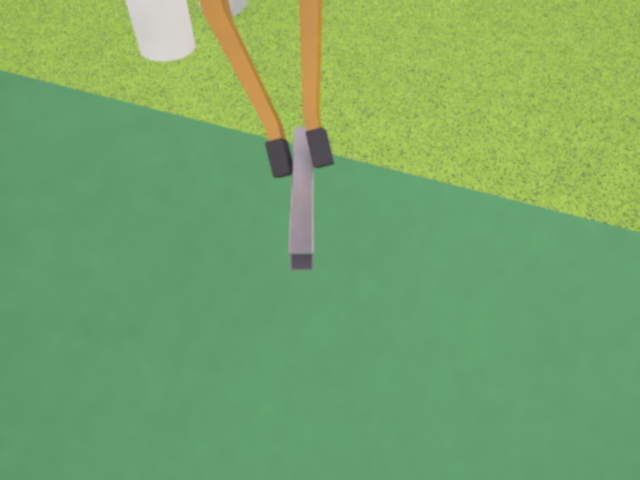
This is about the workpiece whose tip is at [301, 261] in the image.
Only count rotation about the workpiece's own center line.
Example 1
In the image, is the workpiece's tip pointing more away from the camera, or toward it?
Toward
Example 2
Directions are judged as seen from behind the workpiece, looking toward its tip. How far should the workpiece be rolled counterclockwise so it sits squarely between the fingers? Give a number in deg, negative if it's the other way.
-15
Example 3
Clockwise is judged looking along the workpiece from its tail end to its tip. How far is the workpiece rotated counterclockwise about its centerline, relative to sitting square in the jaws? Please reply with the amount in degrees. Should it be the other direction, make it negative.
15
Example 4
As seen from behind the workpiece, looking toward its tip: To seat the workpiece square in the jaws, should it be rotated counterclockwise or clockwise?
Clockwise
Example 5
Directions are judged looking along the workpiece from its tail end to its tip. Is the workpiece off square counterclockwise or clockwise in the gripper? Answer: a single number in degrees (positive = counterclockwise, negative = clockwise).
15
